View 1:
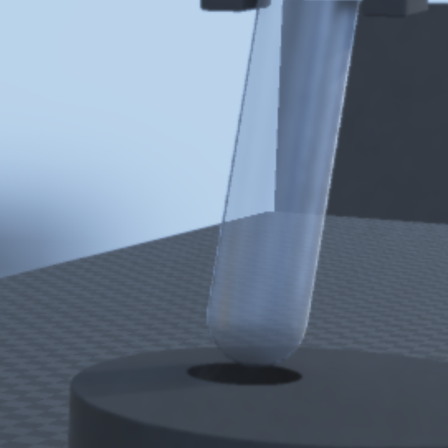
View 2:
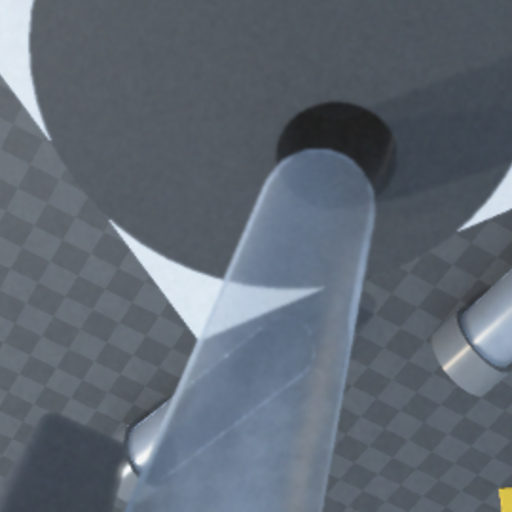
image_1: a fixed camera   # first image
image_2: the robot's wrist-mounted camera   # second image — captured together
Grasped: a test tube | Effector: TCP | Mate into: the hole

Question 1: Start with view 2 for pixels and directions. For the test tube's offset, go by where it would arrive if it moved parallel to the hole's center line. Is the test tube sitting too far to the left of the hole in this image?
Yes

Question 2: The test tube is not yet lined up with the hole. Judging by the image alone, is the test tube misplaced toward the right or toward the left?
Toward the left

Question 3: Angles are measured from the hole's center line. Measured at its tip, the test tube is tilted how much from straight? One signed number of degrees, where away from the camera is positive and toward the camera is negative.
-3°

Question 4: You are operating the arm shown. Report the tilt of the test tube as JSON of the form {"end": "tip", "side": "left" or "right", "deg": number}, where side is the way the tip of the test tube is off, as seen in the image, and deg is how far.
{"end": "tip", "side": "right", "deg": 8}

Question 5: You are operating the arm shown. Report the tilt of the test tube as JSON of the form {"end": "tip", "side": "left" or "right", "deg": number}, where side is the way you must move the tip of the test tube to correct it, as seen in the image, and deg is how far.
{"end": "tip", "side": "left", "deg": 8}

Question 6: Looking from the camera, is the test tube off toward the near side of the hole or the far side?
Far side

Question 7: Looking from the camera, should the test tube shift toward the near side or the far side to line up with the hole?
Near side

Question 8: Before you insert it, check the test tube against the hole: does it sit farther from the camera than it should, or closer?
Farther
